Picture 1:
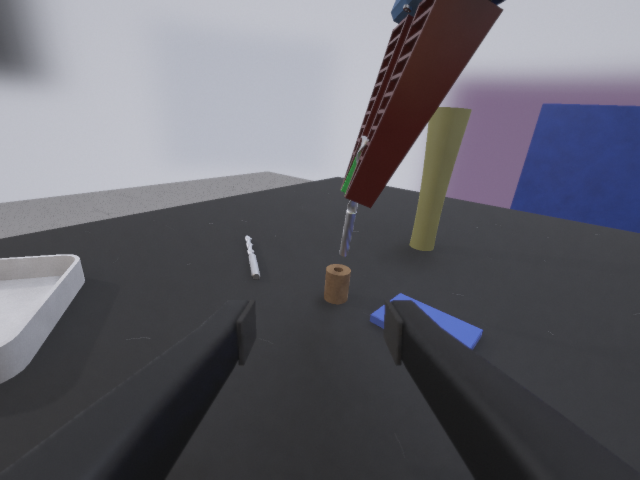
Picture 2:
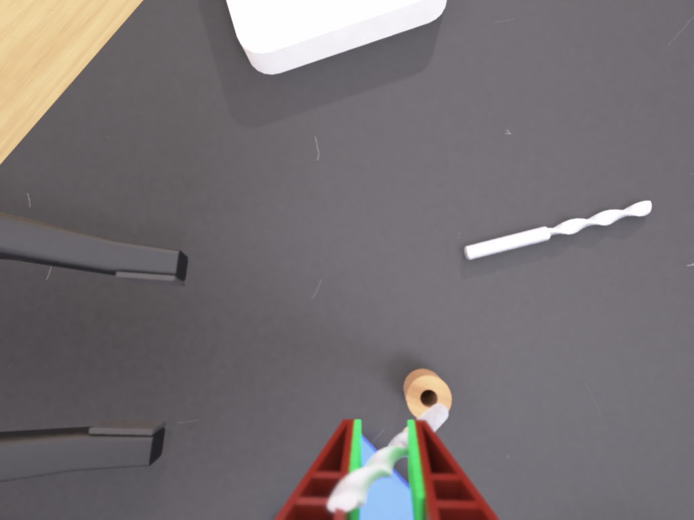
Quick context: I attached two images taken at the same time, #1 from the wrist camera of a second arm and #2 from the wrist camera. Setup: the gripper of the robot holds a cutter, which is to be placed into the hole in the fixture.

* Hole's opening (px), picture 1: [338, 269]
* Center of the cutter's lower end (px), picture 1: [343, 253]
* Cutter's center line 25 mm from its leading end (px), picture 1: [348, 227]
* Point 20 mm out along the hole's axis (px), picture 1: [341, 244]
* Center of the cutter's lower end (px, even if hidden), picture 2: [439, 412]
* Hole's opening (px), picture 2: [428, 398]
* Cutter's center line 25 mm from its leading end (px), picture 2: [423, 427]
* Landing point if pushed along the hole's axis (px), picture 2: [435, 406]
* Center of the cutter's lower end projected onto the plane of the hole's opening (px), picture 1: [342, 268]
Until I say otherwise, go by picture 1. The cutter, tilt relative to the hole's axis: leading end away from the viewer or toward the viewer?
Away
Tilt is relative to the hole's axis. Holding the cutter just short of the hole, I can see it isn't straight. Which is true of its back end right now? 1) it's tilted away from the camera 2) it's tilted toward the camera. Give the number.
2
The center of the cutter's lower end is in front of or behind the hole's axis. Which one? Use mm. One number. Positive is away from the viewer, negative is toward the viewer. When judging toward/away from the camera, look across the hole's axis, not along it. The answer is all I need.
3
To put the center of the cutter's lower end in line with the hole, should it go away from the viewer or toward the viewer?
Toward
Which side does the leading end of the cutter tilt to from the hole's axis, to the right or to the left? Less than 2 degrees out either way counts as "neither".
Left
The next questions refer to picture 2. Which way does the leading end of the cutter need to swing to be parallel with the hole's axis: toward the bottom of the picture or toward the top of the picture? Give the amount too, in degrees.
0 degrees
